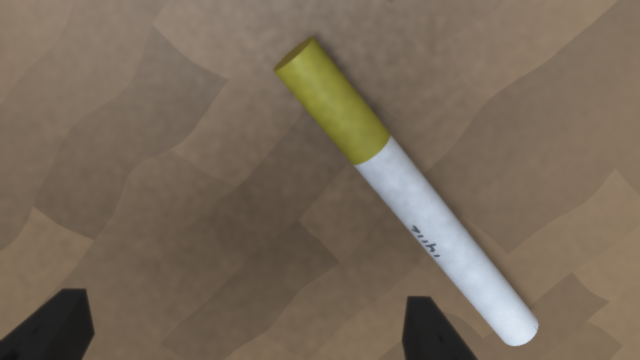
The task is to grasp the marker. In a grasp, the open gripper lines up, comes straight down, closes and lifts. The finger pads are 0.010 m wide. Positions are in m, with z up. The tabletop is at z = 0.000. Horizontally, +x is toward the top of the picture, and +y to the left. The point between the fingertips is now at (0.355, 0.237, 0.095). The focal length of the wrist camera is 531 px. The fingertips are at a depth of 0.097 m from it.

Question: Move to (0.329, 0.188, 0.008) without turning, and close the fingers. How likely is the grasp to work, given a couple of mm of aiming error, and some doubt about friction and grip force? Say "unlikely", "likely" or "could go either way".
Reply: could go either way
